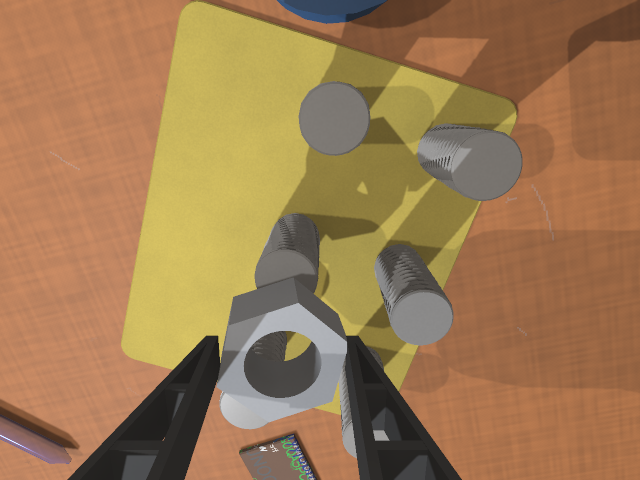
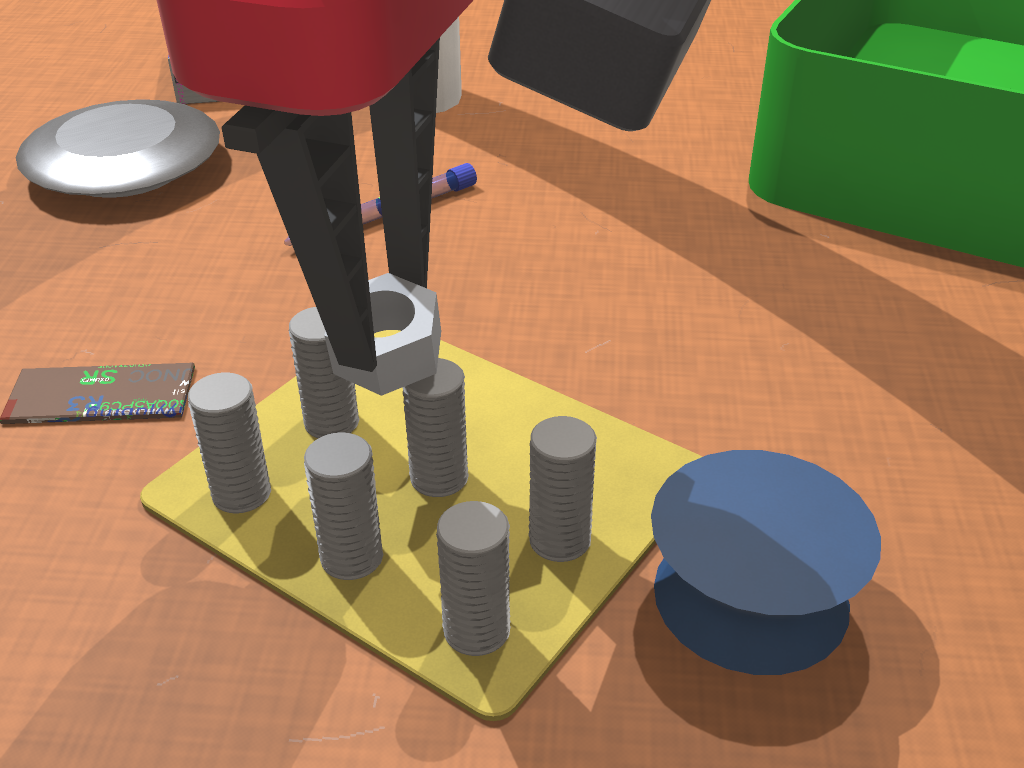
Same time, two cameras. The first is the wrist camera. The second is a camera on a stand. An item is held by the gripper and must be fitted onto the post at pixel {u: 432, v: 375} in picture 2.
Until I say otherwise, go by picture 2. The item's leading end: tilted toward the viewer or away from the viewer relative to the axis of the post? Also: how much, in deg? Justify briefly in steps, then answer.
Leading end at [388, 352]
10 mm back along its center line: [384, 330]
If it were straight, that would be at [386, 327]
The difference has a component of 2.5 px toward the viewer
At about 1.92 px/mm, that's 2.5 / 1.92 = 1.3 mm
Its rear end leans asin(1.3 / 10) = 7° that way, so its leading end points away from the viewer
Answer: 7 degrees away
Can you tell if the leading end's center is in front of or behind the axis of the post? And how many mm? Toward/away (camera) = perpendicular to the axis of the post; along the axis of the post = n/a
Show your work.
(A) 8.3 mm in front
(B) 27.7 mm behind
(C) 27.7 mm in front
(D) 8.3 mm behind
Picture 2: leading end at [388, 352], post at [432, 375]
Picture 1: leading end at [280, 332], post at [285, 280]
Let g be the gap along the axis, d the offset away from picture 2's camera, and s the offset to the right in picture 2
s ≈ -13.3 mm
In picture 2 it looks 8.0 mm out along the axis: 0.78 g + 0.62 d + 0.02 s = 8.0
In picture 1 it looks 1.7 mm across the axis (right is positive): -0.79 d - 0.62 s = 1.7
Solving: g = 4.0 mm, d = 8.3 mm
Answer: D
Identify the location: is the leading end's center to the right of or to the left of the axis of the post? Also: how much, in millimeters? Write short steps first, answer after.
Leading end at [388, 352], post at [432, 375]
Gap along the axis ≈ 3.9 mm
Pushed straight on, it lands at [389, 362]
Its miss has a component of 42.6 px to the left
Scale that way ≈ 3.2 px/mm
Offset = 42.6 / 3.2 = 13.3 mm
Answer: 13.3 mm left
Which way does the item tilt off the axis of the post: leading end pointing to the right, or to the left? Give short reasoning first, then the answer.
Leading end at [388, 352]
10 mm back along its center line: [384, 330]
If it were straight, that would be at [386, 327]
The difference has a component of 1.9 px to the left
At about 3.27 px/mm, that's 1.9 / 3.27 = 0.6 mm
Its rear end leans asin(0.6 / 10) = 3° that way, so its leading end points to the right
Answer: Right
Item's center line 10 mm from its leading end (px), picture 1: [281, 350]
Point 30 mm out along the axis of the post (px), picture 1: [274, 331]
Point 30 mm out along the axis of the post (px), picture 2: [428, 296]
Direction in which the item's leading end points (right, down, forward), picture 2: [0.05, 0.68, 0.73]
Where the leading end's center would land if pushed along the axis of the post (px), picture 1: [281, 325]
